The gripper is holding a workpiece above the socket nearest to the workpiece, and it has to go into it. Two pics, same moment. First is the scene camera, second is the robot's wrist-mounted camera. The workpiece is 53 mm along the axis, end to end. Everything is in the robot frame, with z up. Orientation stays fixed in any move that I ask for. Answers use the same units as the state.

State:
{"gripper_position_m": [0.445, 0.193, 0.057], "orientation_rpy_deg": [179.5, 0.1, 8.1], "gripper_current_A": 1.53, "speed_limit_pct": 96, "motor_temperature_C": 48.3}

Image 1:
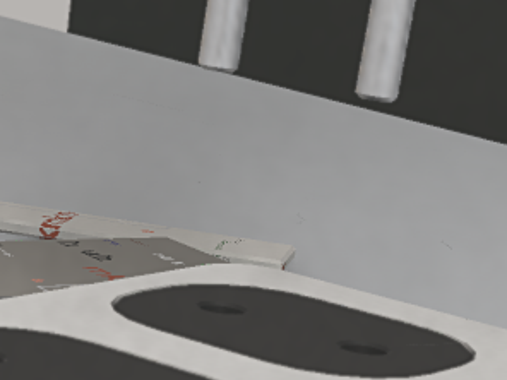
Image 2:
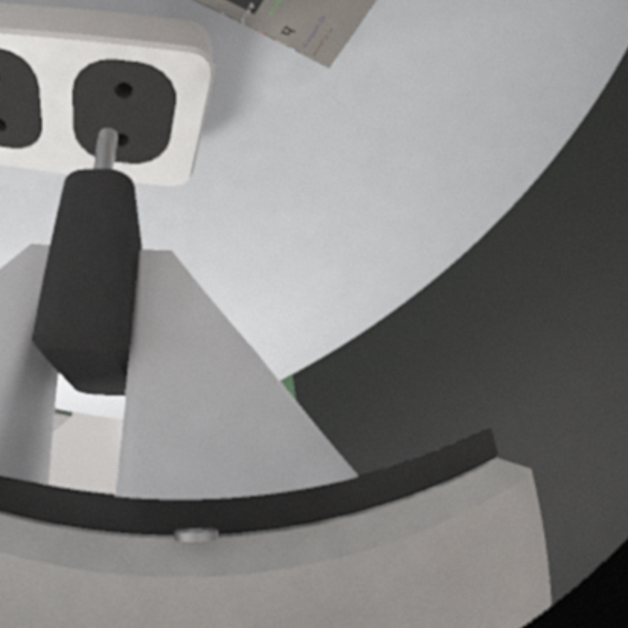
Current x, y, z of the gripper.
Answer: [0.445, 0.193, 0.057]
